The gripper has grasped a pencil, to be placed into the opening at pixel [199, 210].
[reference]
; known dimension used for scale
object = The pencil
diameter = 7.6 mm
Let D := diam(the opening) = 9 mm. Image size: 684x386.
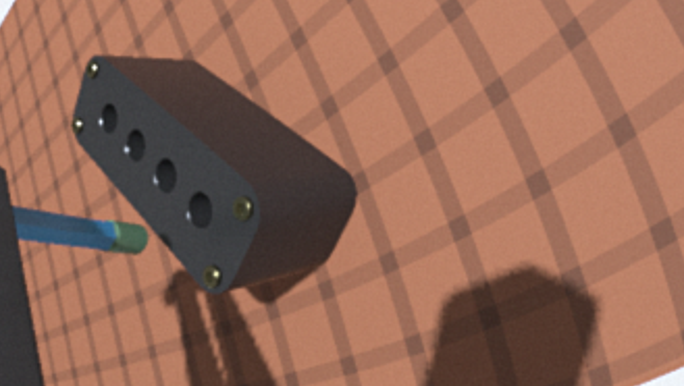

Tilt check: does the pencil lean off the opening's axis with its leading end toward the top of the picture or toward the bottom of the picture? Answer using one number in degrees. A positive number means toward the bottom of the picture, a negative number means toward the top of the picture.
9.6
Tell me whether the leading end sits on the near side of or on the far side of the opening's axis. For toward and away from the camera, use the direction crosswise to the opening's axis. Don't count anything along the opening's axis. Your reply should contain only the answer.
far side
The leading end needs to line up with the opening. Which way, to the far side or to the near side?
near side
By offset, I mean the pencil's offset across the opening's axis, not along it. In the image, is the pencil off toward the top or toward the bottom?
Bottom
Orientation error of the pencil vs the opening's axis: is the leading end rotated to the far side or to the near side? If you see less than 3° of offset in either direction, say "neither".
far side
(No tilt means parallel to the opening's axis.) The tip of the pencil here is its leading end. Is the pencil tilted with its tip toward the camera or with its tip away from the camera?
It's tilted 16.1° with its tip away from the camera.
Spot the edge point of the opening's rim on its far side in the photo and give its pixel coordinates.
[187, 212]
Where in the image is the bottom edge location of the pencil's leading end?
[138, 251]
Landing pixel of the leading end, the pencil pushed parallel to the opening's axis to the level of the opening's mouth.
[176, 234]
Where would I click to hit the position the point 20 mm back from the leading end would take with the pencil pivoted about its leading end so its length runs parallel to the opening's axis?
[67, 248]
